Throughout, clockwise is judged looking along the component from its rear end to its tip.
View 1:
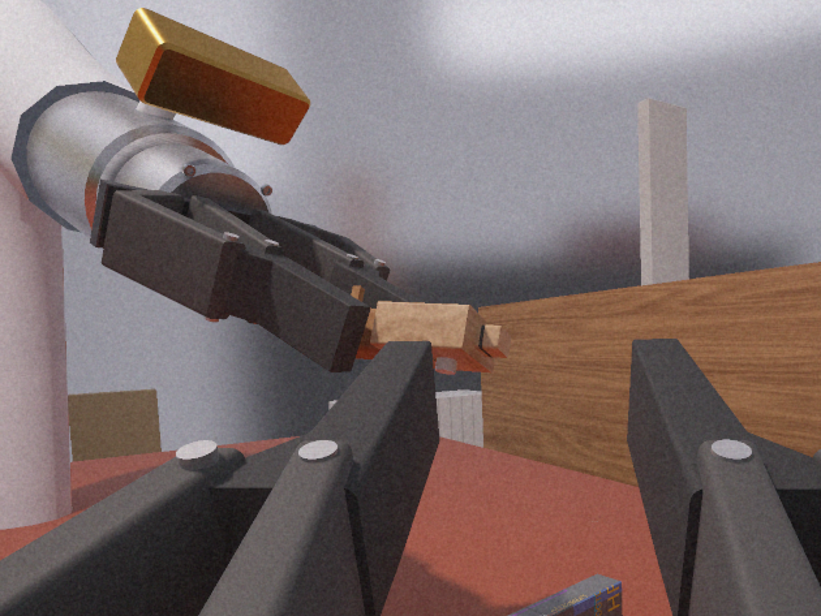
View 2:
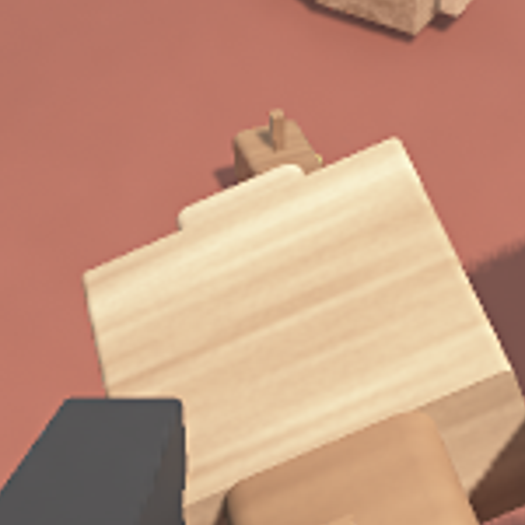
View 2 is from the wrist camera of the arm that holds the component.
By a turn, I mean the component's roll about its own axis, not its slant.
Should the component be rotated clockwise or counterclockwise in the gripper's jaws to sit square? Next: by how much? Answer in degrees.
17.1° clockwise
